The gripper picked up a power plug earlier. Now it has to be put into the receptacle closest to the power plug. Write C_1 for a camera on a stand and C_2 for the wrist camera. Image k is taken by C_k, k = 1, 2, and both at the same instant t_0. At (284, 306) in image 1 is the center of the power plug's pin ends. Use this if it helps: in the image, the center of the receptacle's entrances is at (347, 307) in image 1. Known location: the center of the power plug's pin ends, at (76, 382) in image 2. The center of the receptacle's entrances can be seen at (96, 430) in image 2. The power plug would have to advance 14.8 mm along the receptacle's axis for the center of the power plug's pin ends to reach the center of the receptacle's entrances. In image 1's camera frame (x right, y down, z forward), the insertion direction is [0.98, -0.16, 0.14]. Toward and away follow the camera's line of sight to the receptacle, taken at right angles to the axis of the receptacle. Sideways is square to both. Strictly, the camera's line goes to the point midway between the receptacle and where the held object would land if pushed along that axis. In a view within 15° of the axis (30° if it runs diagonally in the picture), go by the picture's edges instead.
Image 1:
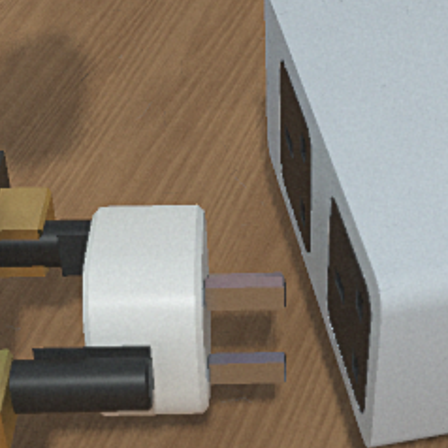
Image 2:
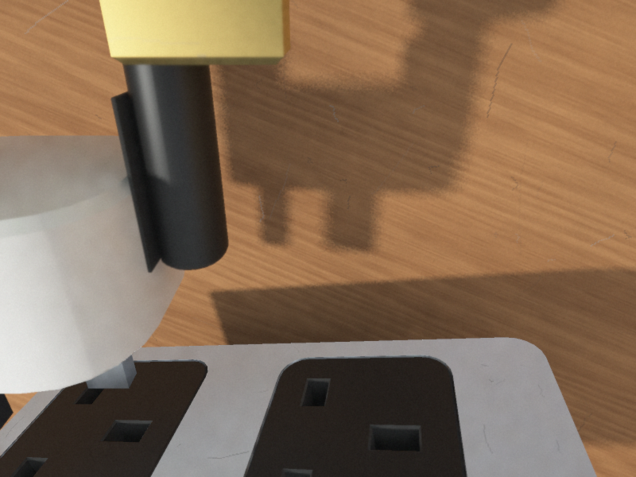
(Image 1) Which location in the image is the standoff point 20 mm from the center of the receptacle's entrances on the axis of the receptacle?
(265, 320)
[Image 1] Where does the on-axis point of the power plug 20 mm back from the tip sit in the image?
(201, 308)
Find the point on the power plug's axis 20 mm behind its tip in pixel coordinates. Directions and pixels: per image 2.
(47, 300)
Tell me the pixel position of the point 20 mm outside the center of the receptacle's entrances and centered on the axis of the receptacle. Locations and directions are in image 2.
(57, 359)
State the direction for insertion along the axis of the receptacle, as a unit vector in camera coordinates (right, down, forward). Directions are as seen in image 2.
[0.18, 0.89, 0.42]
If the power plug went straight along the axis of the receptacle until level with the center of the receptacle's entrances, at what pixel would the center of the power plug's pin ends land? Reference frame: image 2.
(104, 433)
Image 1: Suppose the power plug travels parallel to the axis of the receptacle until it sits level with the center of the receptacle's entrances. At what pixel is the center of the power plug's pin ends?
(344, 296)
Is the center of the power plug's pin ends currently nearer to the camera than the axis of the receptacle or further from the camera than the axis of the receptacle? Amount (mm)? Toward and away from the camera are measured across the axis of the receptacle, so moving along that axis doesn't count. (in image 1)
1.2 mm further
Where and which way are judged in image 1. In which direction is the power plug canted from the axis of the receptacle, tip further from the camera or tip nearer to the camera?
nearer
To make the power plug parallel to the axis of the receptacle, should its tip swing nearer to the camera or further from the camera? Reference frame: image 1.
further
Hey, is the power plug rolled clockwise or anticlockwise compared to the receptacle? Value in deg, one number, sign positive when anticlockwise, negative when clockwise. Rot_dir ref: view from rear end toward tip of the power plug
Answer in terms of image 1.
10
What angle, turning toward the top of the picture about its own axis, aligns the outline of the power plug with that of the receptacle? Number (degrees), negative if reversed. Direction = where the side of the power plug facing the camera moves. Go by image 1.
-10
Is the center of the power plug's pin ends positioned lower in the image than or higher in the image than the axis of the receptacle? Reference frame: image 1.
higher
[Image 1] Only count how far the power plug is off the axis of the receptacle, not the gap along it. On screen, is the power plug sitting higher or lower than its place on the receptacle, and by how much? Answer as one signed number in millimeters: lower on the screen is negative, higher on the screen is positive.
+2.5 mm
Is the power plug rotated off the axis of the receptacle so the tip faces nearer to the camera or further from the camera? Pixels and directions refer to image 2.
further
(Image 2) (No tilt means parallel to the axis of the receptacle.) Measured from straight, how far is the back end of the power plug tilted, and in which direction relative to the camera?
9°, toward the camera
